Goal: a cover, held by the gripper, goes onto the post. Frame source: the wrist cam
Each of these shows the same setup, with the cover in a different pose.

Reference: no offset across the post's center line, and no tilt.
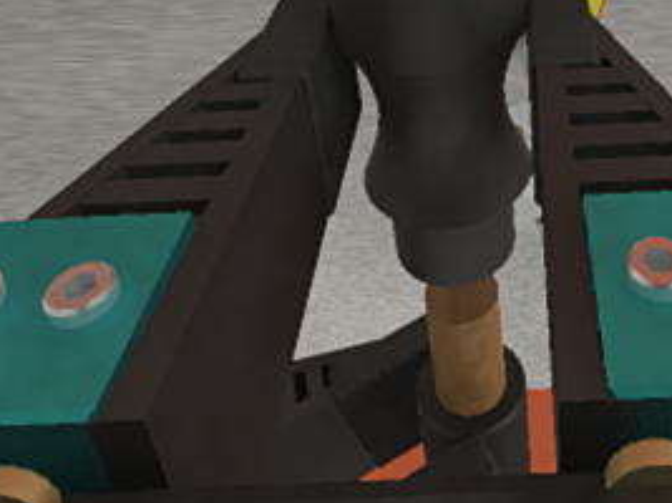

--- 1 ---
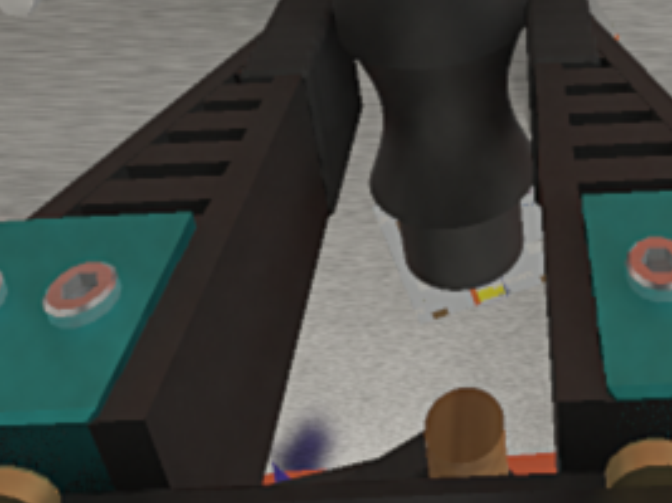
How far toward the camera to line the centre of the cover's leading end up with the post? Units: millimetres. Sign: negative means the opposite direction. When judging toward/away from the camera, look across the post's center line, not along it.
12

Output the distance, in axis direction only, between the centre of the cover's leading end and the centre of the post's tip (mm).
20

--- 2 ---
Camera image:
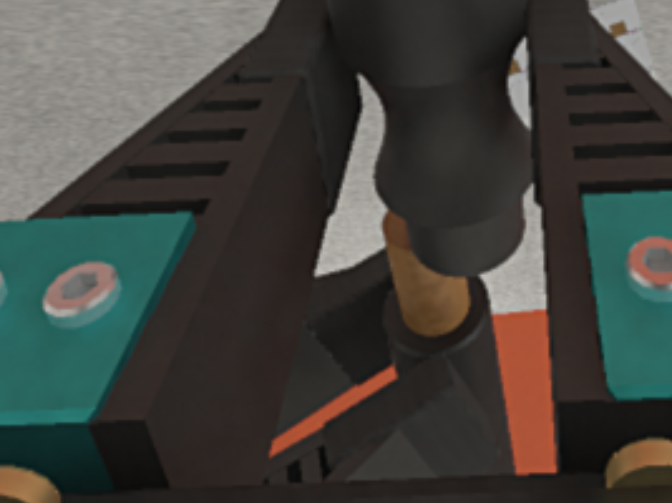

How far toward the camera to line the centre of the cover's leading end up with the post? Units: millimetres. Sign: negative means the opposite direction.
-5

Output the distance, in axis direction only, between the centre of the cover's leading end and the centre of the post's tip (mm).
2

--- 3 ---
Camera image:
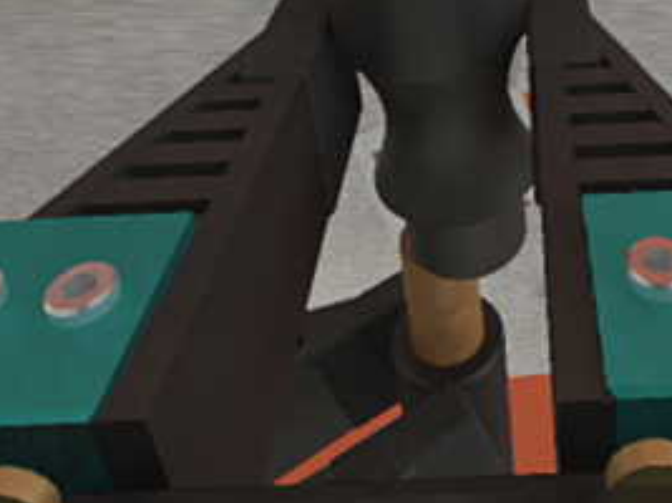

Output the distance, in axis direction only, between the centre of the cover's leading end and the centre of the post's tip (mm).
1

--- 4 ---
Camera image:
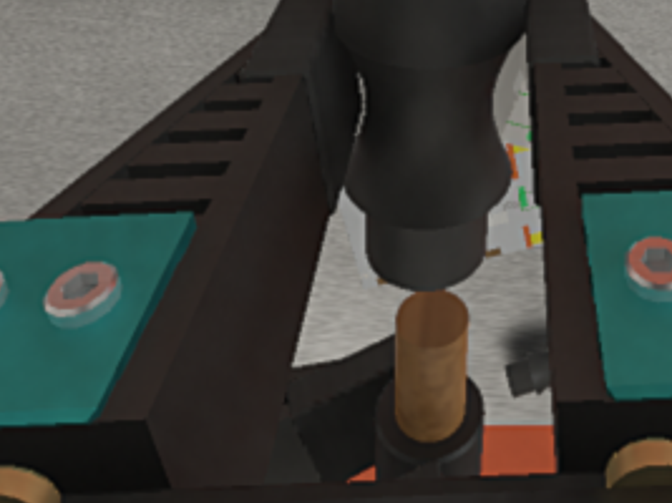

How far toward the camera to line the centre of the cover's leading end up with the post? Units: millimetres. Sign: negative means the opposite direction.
-1

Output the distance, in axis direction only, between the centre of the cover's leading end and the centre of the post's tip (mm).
16

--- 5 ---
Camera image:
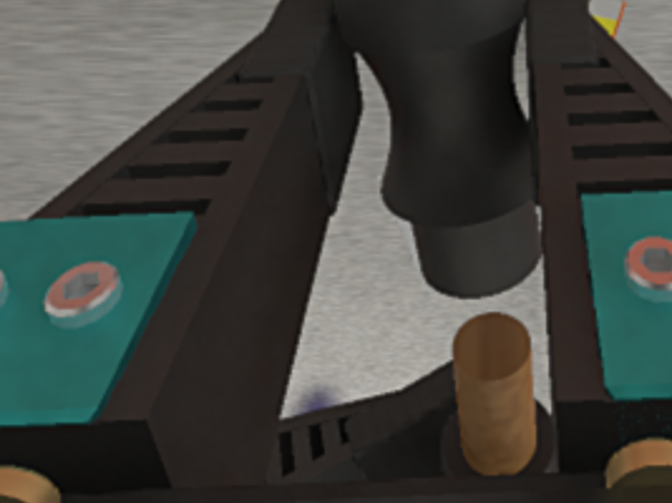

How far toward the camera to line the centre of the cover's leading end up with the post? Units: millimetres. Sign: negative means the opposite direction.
5

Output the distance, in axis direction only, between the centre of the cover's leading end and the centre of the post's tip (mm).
12

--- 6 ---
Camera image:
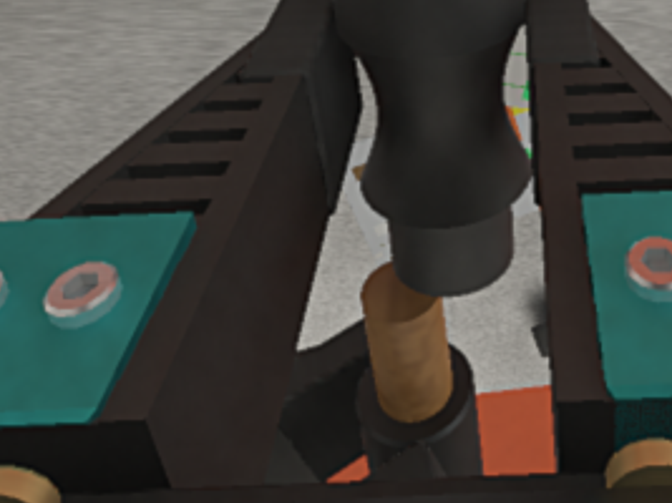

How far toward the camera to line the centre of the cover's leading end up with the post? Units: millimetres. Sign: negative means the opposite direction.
1

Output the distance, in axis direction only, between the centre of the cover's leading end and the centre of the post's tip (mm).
3

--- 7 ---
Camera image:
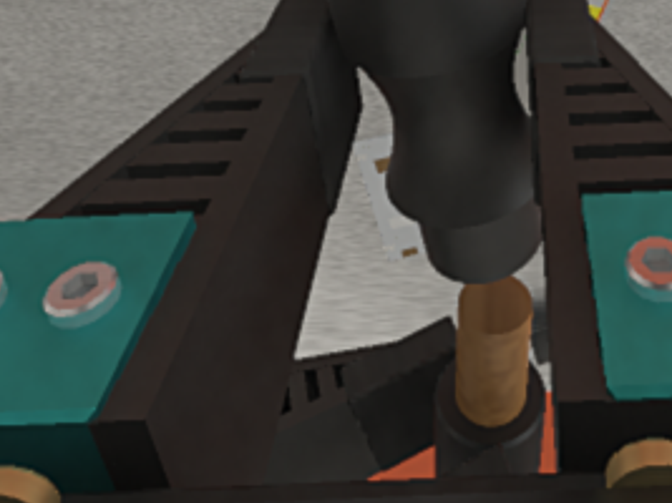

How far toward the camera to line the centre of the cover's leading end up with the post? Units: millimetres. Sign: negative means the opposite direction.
2

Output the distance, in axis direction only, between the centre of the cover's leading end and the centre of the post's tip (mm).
11
